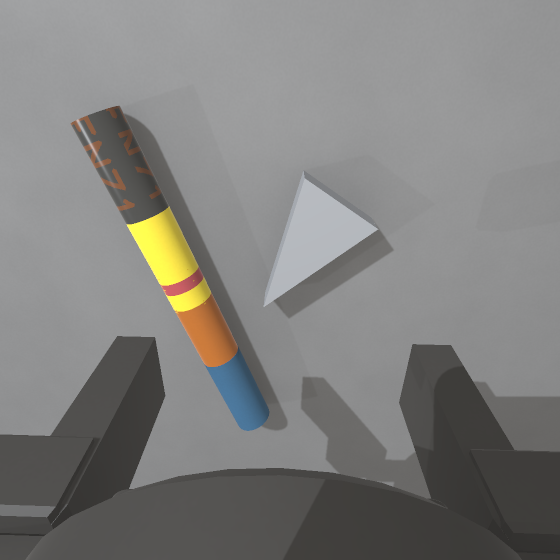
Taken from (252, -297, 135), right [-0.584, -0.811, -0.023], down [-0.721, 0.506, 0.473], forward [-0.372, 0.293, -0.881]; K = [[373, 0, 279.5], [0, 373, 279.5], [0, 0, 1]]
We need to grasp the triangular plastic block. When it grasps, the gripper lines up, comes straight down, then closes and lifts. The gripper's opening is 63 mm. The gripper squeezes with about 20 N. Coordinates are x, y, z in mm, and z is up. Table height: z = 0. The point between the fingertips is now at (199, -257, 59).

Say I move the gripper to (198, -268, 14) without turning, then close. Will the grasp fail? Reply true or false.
true
